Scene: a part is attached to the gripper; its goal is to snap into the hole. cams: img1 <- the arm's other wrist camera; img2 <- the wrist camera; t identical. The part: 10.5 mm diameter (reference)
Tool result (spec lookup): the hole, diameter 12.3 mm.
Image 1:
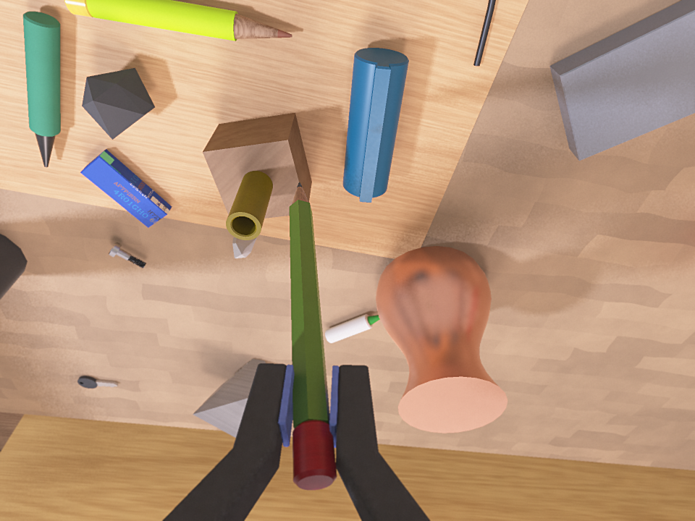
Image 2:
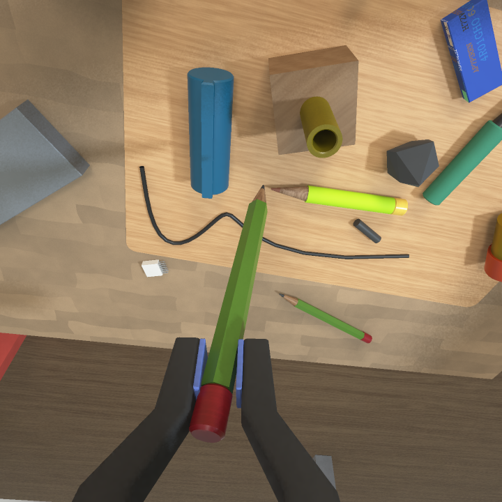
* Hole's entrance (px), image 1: (243, 226)
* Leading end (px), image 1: (299, 183)
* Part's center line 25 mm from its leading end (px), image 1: (301, 213)
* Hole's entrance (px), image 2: (324, 141)
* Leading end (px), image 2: (263, 185)
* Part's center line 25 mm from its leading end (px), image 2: (257, 210)
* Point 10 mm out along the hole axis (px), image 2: (327, 150)
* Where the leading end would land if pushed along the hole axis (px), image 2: (263, 185)
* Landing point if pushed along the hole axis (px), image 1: (299, 183)
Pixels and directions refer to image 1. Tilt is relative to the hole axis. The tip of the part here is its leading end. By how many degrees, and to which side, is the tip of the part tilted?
7° to the left
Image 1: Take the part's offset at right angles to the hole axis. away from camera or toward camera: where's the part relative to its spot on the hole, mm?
toward camera, 35.0 mm
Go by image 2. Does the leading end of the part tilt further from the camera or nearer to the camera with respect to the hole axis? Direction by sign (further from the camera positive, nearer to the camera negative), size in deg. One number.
2
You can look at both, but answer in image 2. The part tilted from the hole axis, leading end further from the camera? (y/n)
Yes
